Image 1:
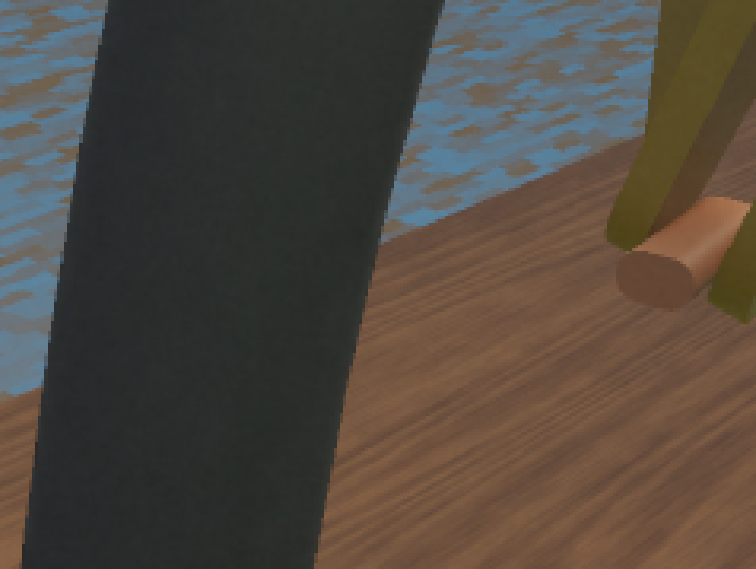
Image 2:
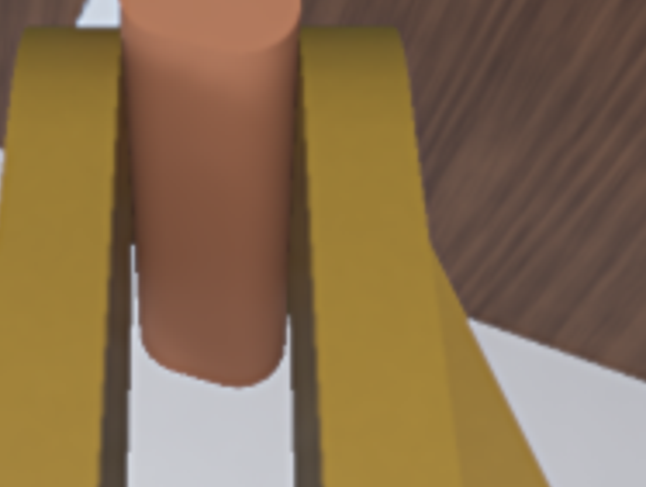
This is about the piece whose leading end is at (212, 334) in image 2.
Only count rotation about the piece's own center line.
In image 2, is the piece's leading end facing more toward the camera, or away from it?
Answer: away
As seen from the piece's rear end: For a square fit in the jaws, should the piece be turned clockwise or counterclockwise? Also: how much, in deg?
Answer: counterclockwise, 17.3°
